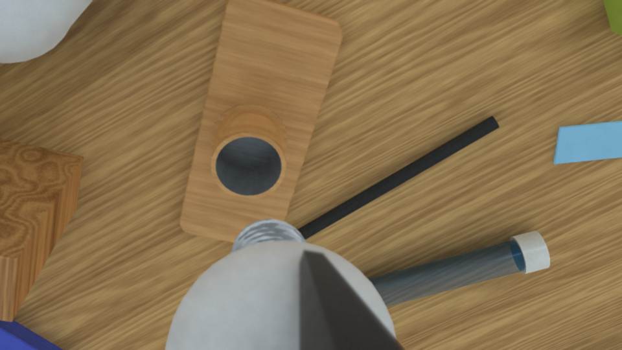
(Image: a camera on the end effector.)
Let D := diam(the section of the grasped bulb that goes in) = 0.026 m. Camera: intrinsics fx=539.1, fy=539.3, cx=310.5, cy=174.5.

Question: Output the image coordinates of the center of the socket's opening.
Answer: (248, 167)
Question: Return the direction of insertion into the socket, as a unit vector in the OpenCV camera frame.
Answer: [-0.09, -0.46, 0.88]
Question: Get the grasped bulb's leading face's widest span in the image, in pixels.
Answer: 72
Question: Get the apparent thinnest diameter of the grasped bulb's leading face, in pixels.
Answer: 66
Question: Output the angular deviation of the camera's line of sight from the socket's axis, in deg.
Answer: 27
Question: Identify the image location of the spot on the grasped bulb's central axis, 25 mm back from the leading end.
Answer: (274, 289)
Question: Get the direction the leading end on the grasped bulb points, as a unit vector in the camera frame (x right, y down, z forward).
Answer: [-0.13, -0.26, 0.96]
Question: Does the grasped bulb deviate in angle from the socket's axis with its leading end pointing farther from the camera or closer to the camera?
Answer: Farther
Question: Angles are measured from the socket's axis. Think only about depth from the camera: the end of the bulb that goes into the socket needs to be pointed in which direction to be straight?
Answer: Toward the camera
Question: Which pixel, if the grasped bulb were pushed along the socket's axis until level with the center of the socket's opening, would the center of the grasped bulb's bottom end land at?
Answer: (266, 174)
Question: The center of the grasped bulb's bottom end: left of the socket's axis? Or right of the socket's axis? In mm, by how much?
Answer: 7 mm right
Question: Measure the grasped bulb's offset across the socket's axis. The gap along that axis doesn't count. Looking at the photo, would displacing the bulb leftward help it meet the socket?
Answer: Yes
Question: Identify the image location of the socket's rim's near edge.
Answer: (248, 136)
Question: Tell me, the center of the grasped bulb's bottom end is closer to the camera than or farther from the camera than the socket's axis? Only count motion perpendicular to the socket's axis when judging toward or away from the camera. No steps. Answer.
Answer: Farther
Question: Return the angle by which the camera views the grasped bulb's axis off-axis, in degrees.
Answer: 24
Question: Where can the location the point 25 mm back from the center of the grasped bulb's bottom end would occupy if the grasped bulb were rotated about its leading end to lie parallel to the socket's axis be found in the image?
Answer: (271, 305)
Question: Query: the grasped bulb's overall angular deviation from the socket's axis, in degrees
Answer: 13
